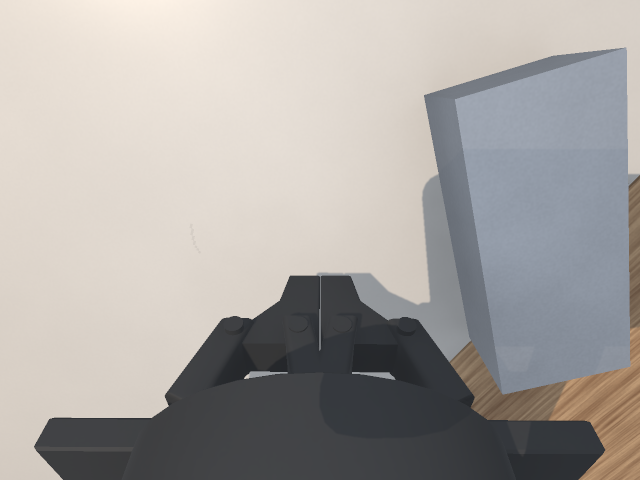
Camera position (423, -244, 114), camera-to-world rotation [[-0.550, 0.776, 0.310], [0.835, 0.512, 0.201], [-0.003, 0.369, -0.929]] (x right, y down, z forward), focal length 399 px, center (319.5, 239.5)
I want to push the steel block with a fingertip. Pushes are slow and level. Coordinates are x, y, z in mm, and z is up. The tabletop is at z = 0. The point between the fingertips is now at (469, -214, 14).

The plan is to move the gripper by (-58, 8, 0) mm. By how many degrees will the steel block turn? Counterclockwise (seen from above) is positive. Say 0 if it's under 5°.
-32
